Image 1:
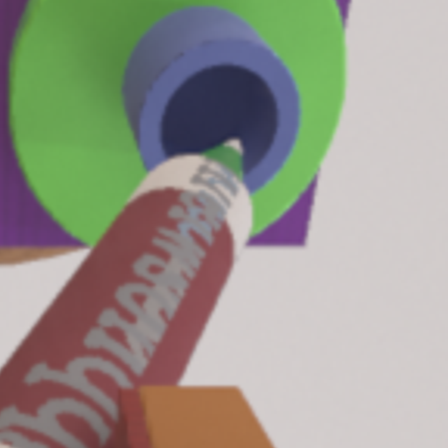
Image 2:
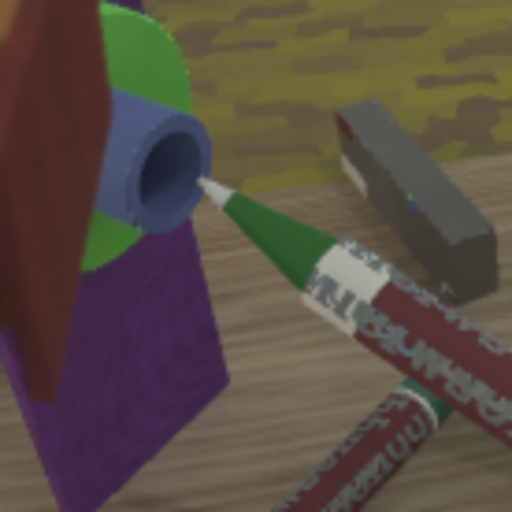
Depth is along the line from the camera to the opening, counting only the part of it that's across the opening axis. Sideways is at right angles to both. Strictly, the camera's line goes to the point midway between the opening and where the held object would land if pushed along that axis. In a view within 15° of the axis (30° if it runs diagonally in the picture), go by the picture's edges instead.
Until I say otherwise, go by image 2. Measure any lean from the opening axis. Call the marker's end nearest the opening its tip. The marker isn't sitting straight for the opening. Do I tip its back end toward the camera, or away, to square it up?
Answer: Toward

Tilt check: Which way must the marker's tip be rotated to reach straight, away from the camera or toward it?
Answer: The tip must be rotated 15° away from the camera.

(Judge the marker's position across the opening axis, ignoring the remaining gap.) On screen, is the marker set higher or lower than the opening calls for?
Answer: higher

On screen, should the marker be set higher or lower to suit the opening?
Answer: lower

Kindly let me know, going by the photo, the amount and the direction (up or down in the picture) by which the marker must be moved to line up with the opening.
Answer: Down, 1.4 mm

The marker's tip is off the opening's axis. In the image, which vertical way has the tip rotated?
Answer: Up

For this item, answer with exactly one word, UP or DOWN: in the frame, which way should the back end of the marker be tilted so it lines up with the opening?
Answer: UP
